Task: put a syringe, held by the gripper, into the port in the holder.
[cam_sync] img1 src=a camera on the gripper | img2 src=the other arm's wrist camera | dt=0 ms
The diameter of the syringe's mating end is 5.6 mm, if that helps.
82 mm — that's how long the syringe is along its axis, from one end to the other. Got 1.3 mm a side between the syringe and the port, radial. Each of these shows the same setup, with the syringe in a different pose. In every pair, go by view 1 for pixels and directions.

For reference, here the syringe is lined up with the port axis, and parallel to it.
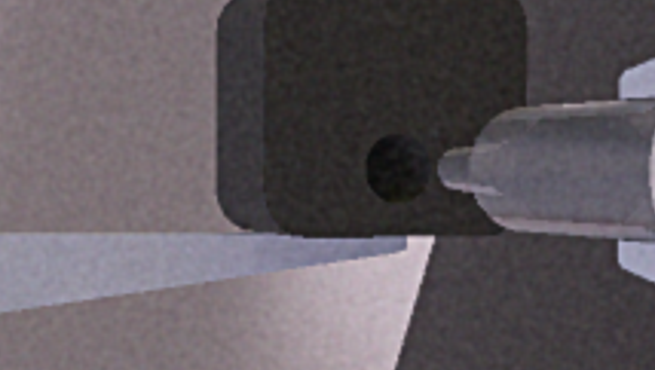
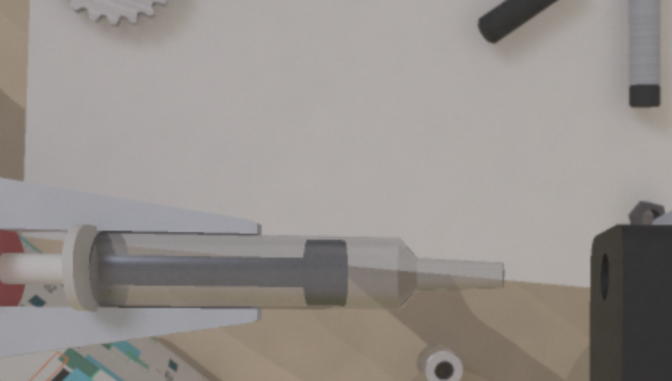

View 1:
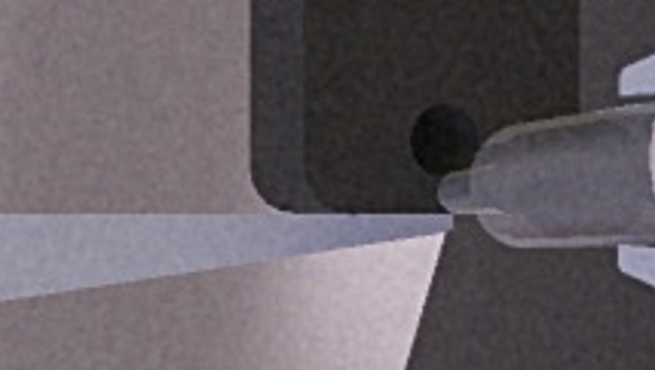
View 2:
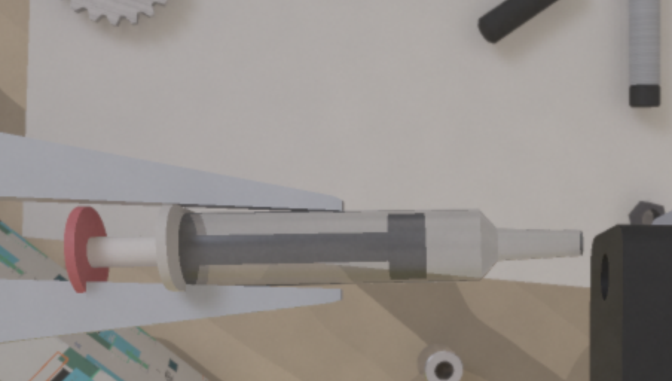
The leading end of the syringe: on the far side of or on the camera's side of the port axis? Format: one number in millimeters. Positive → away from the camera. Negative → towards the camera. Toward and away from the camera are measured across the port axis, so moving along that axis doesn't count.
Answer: -1
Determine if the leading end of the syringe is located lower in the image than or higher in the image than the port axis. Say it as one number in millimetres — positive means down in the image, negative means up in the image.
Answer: 6
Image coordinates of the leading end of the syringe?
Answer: (456, 193)
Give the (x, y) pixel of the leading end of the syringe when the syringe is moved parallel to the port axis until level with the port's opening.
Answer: (441, 193)
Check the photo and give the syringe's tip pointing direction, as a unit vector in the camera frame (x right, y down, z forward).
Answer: [-0.34, 0.01, 0.94]

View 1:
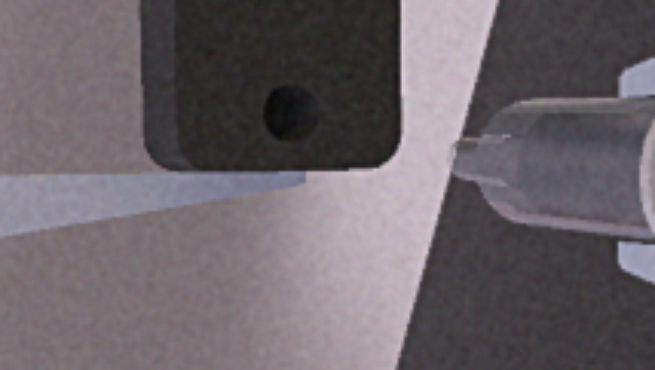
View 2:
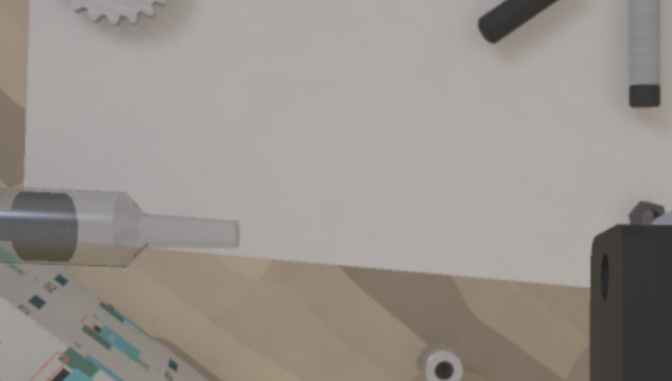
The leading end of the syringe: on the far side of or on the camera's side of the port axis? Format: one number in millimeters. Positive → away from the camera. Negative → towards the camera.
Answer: 0
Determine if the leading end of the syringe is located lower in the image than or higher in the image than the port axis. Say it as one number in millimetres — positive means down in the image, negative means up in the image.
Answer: 6
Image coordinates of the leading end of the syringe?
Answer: (466, 158)
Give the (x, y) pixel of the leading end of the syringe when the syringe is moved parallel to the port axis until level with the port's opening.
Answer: (293, 158)
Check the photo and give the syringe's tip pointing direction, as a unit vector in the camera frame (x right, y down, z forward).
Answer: [-0.31, -0.06, 0.95]

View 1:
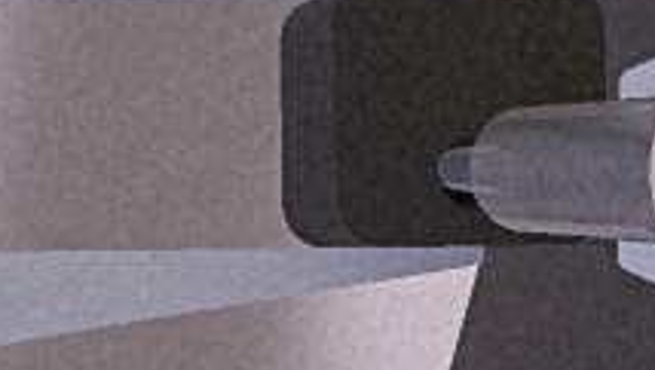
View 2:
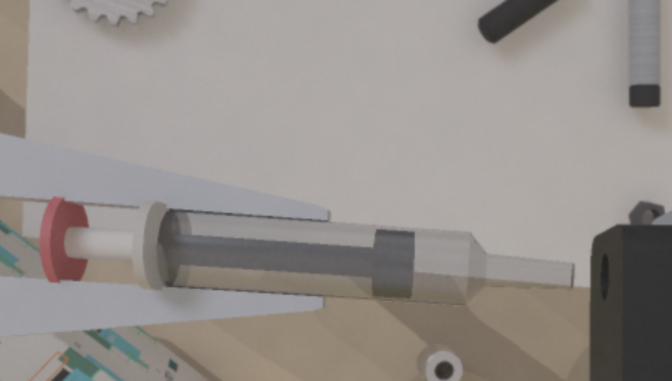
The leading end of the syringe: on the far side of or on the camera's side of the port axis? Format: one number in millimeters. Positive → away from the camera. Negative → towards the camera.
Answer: -5
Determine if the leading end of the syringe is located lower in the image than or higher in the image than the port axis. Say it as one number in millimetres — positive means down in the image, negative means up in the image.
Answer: -1
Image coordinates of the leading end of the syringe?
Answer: (457, 168)
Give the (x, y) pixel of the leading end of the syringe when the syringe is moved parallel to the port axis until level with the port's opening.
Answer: (435, 171)
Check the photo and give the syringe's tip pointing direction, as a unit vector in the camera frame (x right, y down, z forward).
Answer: [-0.34, -0.04, 0.94]

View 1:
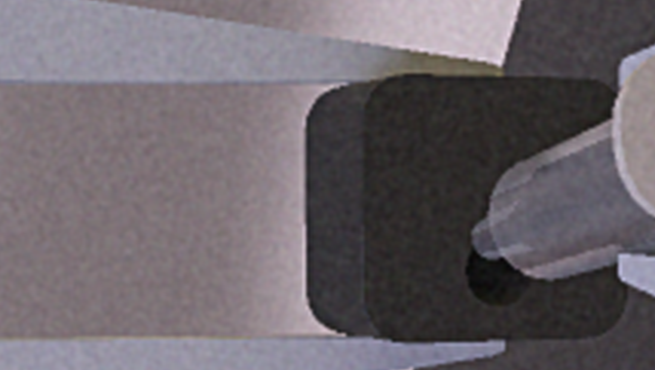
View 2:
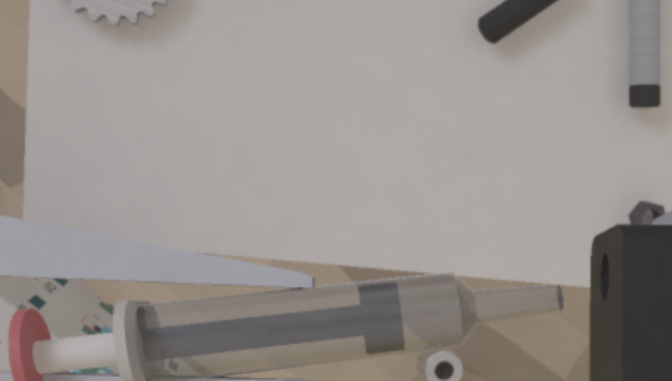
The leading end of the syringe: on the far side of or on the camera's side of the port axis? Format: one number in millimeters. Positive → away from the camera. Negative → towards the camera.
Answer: -5
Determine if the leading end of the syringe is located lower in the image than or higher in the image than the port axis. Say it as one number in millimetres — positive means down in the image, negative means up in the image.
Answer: -4
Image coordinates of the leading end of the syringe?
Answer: (491, 238)
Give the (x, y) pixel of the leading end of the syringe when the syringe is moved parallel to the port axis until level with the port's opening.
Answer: (461, 237)
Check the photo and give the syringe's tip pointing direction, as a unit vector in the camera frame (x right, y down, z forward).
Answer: [-0.24, 0.11, 0.96]
